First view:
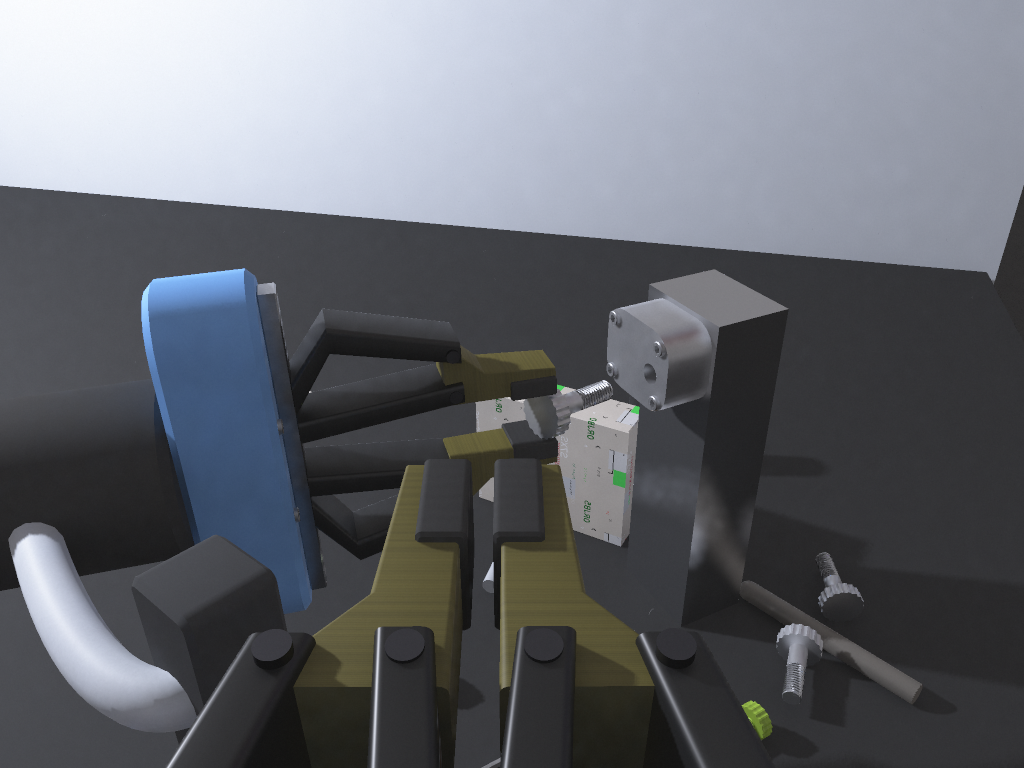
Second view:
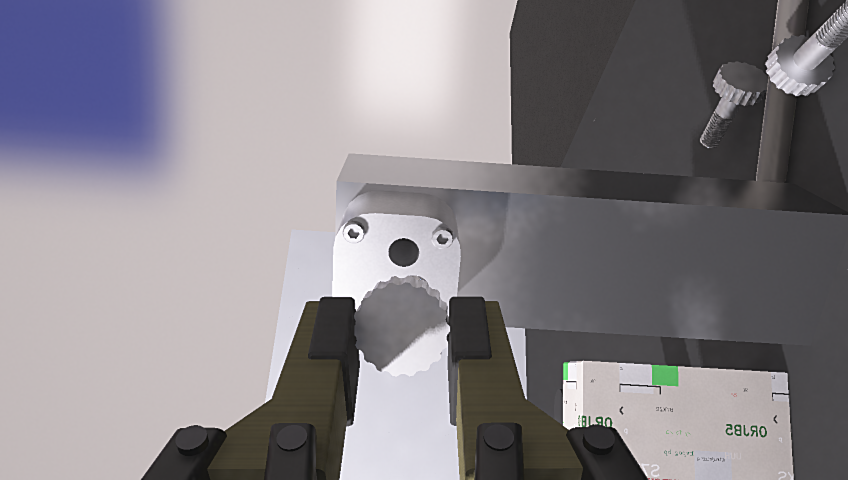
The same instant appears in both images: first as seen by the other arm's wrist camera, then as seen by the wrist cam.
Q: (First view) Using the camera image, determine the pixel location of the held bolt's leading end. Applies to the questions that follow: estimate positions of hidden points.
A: (606,390)
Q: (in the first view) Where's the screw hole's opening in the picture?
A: (649,374)
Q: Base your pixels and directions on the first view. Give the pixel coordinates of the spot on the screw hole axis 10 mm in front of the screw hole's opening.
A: (628,380)
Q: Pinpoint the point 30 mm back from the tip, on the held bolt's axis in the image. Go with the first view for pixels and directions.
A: (547,411)
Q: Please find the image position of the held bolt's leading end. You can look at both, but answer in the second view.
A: (414,290)
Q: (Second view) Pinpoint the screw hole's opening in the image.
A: (403,252)
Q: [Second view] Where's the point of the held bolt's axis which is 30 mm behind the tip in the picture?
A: (402,324)
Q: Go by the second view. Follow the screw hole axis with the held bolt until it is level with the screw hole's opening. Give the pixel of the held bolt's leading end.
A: (414,260)
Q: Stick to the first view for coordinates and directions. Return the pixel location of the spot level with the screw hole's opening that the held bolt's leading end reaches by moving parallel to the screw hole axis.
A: (646,378)
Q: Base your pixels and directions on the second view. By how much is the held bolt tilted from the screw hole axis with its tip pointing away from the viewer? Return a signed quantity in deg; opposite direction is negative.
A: +12.4
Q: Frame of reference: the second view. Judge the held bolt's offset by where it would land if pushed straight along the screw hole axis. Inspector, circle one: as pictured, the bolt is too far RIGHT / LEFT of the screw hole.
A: Right
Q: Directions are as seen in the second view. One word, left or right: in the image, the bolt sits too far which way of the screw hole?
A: right
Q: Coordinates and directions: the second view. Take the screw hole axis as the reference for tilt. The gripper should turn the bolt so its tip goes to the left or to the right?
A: So the tip goes to the left.
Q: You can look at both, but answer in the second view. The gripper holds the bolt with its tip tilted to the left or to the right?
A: The tip is tilted to the right.
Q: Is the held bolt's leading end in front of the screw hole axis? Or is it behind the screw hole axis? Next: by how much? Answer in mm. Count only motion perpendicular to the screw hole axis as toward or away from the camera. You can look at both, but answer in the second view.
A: Behind, 2.2 mm
